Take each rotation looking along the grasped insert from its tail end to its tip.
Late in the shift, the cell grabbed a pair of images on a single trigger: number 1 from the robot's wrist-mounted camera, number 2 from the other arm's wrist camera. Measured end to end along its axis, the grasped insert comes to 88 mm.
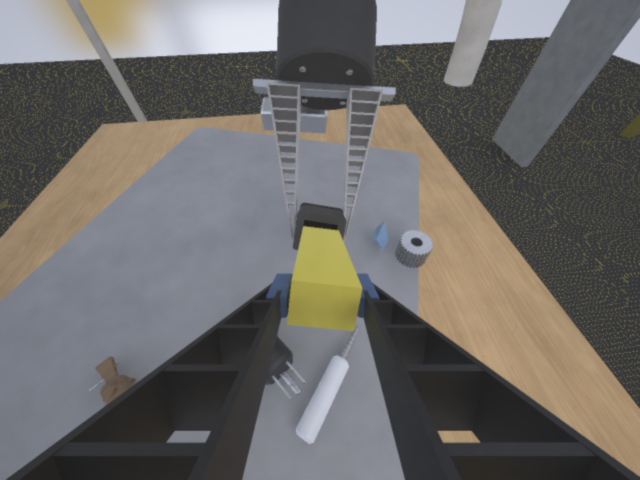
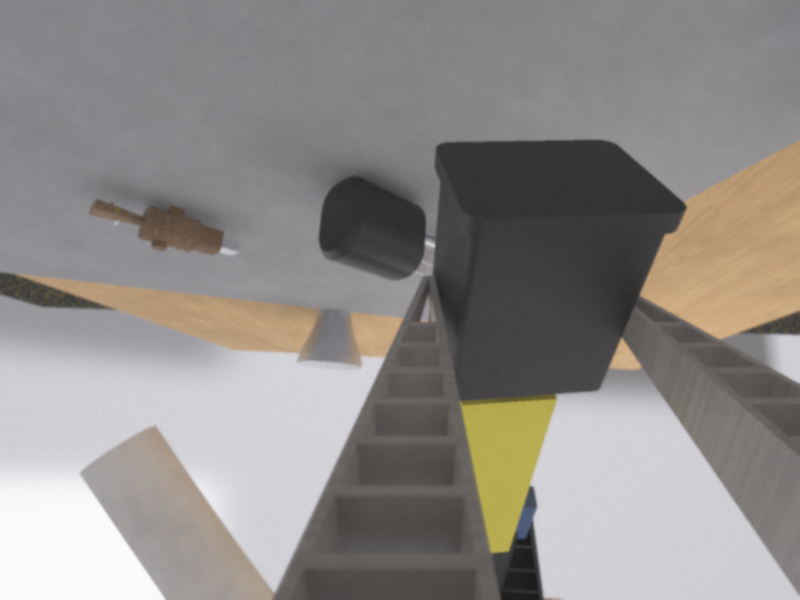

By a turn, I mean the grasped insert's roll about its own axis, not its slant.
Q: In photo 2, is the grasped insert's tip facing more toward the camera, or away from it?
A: toward

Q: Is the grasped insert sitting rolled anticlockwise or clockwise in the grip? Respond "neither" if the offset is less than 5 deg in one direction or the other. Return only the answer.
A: clockwise

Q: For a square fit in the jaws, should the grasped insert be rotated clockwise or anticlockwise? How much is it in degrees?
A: 7 deg anticlockwise

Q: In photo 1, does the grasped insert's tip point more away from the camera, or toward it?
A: away
